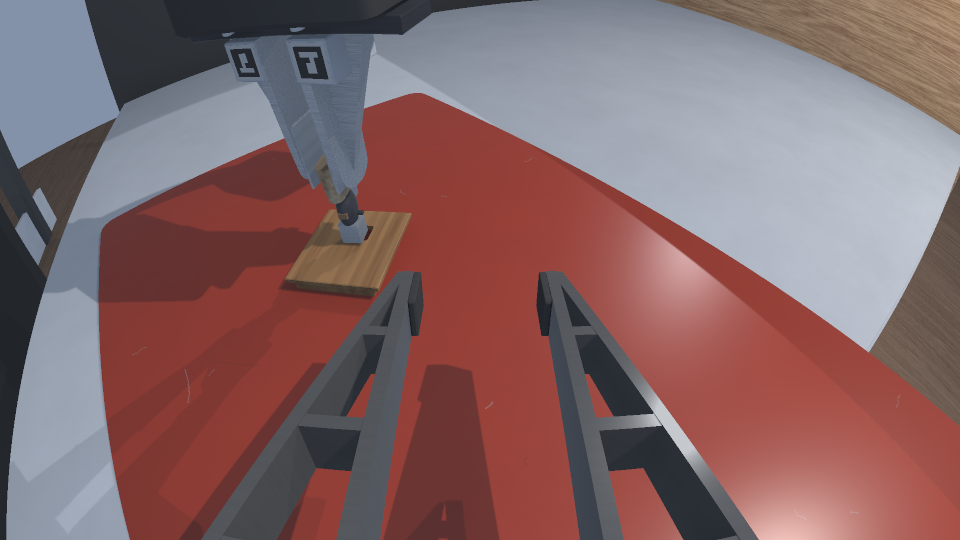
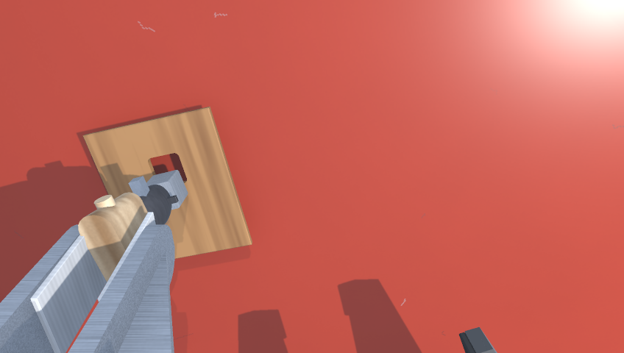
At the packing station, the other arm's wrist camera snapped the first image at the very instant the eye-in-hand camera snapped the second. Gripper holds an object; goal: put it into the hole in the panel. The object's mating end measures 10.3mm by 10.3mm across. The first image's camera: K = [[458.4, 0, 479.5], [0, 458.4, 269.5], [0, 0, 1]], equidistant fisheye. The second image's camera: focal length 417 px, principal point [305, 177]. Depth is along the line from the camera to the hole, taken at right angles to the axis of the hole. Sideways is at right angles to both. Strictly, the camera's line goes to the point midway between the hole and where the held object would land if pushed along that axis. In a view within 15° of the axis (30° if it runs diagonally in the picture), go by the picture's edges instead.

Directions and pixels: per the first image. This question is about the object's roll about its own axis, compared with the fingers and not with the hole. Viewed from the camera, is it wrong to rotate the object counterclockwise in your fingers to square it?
Yes
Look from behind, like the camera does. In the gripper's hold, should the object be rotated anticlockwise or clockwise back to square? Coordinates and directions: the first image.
It should be rotated clockwise by 15 degrees.
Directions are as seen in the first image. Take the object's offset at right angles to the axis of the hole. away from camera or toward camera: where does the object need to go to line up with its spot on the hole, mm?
away from camera, 4 mm
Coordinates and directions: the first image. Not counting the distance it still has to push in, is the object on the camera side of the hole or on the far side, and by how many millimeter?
On the camera side, 4 mm.
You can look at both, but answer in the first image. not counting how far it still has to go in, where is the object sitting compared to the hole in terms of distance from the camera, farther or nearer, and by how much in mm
nearer, 4 mm
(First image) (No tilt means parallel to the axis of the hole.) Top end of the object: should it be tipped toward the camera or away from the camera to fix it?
away
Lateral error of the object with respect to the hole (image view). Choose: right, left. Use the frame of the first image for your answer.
Left
